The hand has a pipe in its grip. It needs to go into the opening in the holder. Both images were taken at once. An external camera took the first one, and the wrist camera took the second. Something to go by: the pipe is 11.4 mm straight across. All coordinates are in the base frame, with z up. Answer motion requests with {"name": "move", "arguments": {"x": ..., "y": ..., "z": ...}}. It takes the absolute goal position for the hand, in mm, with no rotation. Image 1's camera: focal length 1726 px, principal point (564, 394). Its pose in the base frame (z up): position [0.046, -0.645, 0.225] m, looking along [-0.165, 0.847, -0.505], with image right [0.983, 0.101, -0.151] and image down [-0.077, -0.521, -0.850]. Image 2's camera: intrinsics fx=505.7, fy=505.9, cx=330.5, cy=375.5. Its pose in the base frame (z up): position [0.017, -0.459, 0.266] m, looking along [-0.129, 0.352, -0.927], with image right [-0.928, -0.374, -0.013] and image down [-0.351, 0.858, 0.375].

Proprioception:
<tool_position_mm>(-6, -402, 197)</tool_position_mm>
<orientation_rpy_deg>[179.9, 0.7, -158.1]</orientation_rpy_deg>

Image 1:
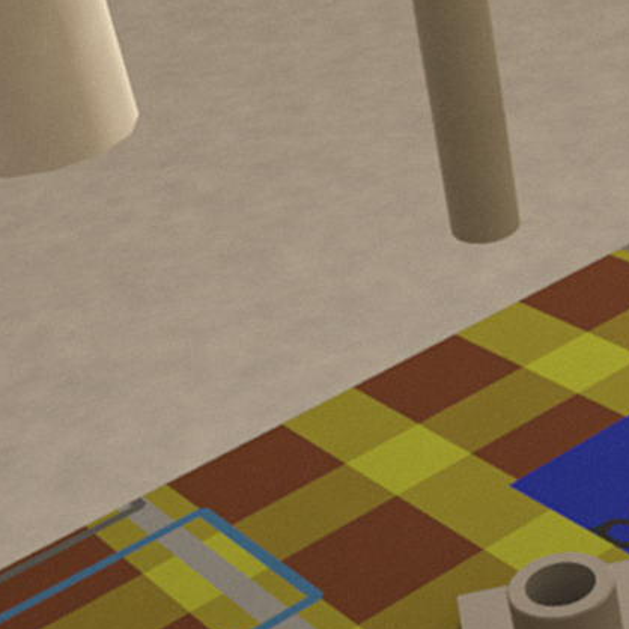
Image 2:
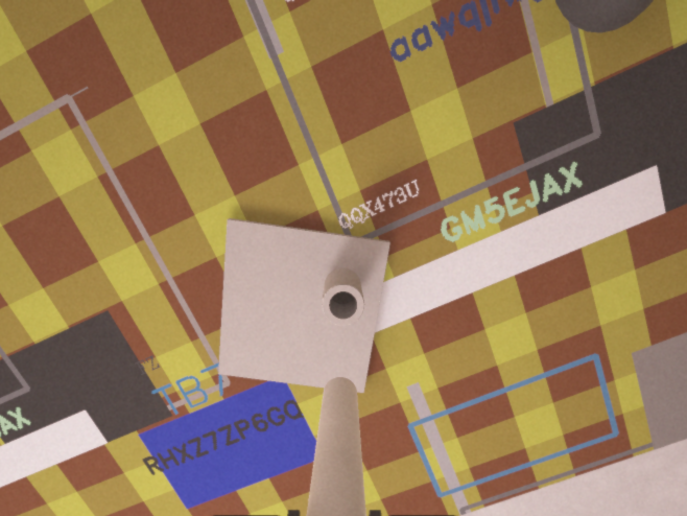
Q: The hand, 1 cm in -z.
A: {"name": "move", "arguments": {"x": -6, "y": -402, "z": 187}}
